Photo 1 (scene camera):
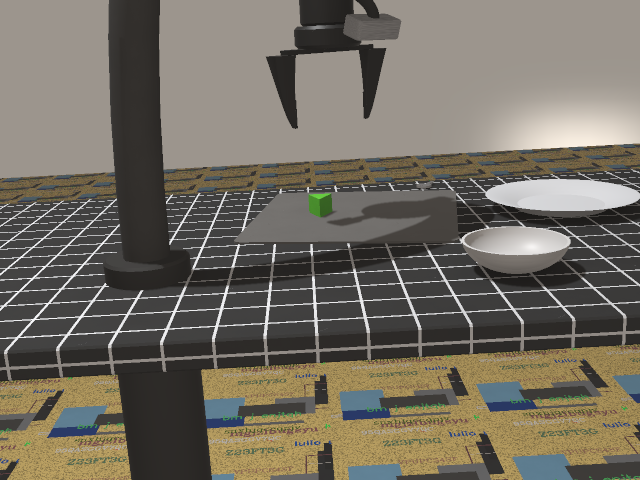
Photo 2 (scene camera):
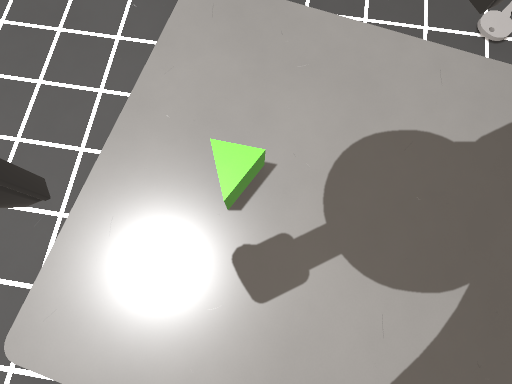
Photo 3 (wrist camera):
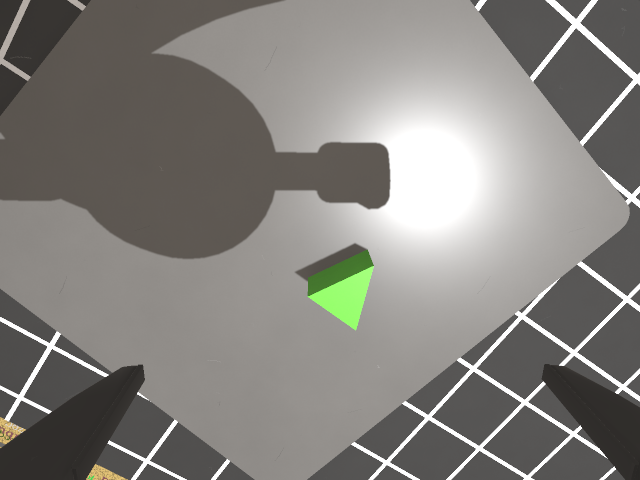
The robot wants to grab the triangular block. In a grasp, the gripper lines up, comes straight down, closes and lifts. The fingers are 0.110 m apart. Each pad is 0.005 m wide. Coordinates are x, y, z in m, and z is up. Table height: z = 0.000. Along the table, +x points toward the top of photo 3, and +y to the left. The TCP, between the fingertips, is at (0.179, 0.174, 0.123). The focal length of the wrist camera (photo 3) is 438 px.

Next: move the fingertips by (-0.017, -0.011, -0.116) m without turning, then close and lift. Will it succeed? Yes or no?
Yes
